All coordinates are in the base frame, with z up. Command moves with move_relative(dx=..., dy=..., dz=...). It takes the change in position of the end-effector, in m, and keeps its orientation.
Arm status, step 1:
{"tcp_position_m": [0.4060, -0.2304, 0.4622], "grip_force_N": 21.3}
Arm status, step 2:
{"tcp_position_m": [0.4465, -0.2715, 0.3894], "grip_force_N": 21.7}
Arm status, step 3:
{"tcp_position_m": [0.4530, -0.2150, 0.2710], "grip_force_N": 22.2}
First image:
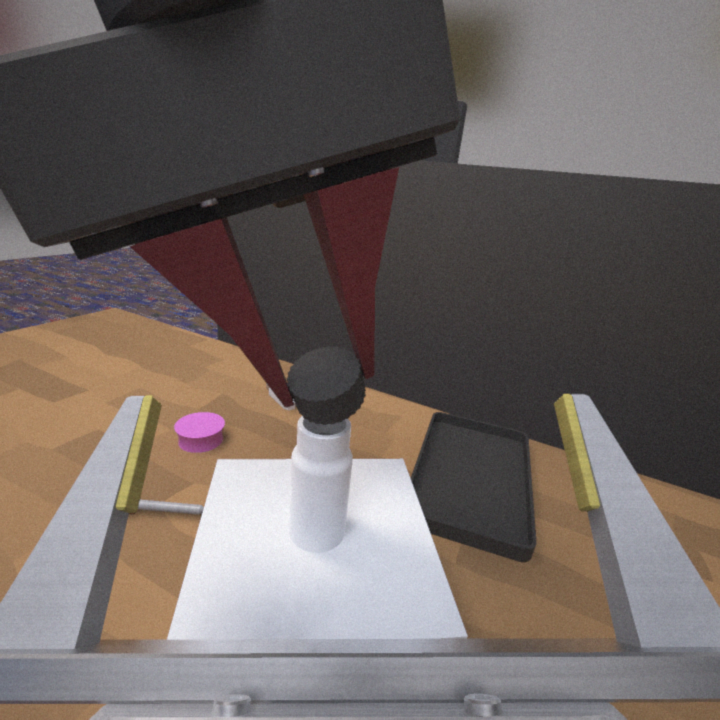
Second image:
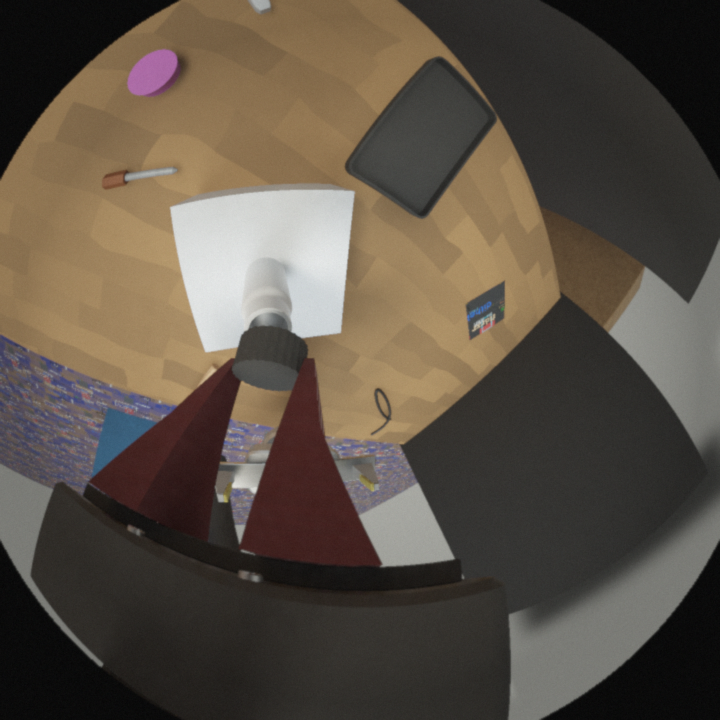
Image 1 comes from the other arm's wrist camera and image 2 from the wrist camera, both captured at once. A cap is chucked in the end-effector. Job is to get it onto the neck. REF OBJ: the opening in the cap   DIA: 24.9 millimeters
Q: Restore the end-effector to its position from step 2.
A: move_relative(dx=-0.0065, dy=-0.0565, dz=0.1184)
